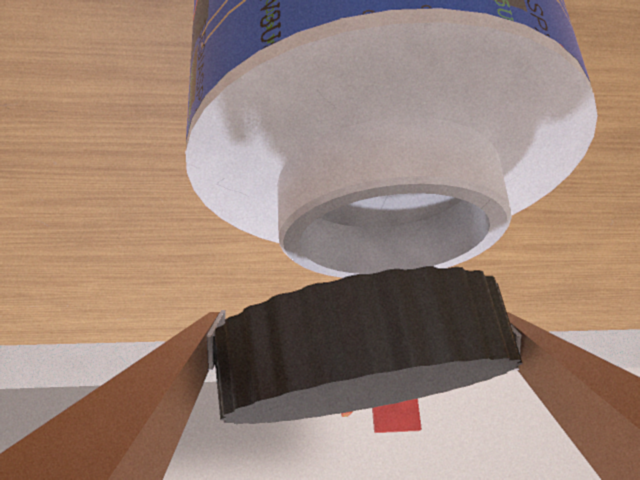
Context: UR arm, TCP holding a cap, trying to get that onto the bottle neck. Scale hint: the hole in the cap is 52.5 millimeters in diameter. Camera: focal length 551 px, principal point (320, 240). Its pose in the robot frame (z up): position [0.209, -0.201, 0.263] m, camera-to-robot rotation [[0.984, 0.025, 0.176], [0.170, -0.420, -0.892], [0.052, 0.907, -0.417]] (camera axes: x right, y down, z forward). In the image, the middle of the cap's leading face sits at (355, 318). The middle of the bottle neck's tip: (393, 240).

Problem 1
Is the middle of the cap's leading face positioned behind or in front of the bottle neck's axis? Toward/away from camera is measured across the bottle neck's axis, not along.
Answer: In front

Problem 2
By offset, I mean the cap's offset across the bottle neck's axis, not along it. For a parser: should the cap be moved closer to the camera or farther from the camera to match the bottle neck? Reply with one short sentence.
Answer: It should be moved farther from the camera.
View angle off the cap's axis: 77 degrees

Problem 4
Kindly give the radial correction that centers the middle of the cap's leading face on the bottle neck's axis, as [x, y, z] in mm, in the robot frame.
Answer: [10.0, 0.0, 0.0]

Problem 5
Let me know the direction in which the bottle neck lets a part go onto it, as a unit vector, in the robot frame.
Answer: [0.00, 0.00, -1.00]
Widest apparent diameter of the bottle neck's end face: 225 px
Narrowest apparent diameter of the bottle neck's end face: 92 px

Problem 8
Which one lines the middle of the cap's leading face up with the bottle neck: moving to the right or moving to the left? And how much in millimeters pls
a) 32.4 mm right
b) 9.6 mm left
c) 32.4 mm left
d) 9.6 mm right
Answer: d

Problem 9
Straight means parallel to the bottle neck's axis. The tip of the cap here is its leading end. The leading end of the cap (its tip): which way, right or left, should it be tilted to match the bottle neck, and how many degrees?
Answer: Right, 6°

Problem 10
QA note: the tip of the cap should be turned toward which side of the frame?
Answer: Right

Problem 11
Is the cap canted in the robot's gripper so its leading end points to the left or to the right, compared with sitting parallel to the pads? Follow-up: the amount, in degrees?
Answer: 10 degrees left
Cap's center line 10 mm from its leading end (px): (365, 367)
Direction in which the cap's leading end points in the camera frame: [-0.17, -0.91, 0.38]

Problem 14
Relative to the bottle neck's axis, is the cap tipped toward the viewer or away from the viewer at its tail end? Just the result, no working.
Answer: Away

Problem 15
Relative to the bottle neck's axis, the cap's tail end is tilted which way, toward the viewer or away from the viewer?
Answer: Away

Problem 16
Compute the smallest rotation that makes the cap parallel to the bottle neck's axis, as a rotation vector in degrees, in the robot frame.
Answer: [-1, -7, 0]
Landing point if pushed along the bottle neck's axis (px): (348, 238)
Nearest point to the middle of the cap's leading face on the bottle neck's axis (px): (402, 318)
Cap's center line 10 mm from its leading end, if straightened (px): (359, 368)
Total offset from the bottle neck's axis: 10.0 mm
